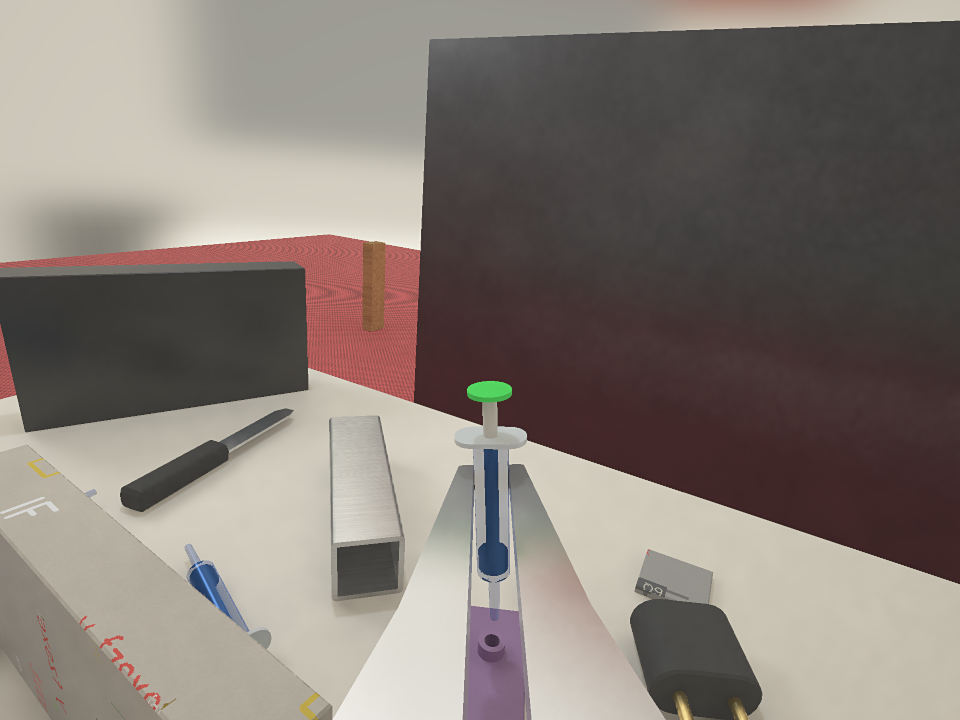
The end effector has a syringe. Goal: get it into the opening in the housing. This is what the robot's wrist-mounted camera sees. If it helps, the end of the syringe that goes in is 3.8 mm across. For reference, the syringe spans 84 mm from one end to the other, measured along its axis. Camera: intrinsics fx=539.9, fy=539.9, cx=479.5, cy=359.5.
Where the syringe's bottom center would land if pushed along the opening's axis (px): [492, 637]
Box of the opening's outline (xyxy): [484, 634, 499, 647]
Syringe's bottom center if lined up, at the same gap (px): [494, 620]
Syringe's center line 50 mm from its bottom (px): [491, 490]
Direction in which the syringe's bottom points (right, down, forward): [0.03, 0.95, 0.32]
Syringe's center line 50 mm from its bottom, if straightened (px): [509, 492]
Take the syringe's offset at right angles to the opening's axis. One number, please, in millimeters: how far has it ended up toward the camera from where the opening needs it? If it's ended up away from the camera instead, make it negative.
-1.1 mm
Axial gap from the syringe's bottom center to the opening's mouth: 9.1 mm
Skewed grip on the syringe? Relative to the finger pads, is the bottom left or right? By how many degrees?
0 degrees
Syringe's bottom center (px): [494, 617]
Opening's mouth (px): [492, 640]
